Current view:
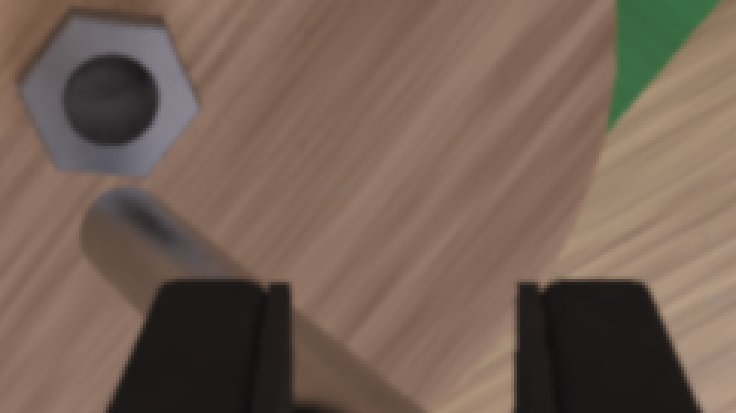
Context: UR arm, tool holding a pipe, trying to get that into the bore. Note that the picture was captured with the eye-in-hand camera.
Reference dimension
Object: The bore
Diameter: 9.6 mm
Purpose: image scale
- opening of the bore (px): [111, 100]
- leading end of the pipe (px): [126, 233]
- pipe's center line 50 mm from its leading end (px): [276, 369]
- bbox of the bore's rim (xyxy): [62, 53, 159, 146]
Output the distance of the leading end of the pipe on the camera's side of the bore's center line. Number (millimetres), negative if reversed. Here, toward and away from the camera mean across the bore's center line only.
-10.9
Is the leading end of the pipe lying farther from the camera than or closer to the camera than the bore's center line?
farther
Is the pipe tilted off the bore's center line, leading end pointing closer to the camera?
no
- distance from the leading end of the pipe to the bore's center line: 11.2 mm
